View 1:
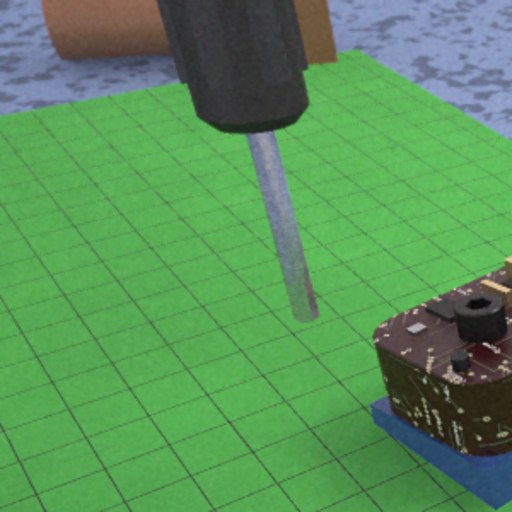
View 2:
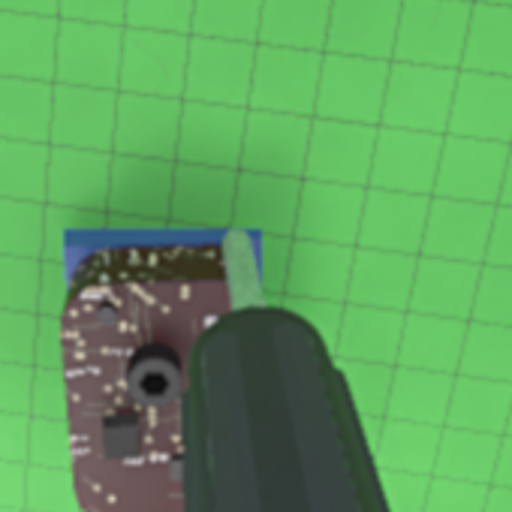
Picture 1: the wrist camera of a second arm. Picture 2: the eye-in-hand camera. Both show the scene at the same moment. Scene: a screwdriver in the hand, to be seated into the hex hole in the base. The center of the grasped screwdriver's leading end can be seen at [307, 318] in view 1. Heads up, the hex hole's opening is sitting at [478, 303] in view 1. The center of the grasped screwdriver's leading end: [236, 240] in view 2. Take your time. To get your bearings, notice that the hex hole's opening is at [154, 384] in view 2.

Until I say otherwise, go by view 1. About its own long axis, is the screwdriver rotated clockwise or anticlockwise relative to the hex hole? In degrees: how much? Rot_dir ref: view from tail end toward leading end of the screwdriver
Can't tell exactly from this view: probably between 19° clockwise and 9° anticlockwise. A closer look or another angle would help.

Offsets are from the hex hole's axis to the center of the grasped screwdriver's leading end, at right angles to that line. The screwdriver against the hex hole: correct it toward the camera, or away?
away

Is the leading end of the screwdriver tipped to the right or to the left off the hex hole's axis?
Left
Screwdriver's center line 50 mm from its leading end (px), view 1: [253, 107]
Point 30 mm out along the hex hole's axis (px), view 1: [458, 191]
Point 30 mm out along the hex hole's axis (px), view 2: [152, 464]
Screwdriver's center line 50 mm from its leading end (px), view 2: [259, 369]
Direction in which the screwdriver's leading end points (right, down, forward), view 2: [-0.02, -0.35, 0.94]
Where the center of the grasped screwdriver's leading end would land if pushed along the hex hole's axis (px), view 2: [234, 231]
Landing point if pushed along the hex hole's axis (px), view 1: [312, 337]

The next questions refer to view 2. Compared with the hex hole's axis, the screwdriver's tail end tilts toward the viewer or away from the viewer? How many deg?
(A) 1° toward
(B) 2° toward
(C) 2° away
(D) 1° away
C

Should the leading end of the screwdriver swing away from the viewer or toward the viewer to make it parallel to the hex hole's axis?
Away
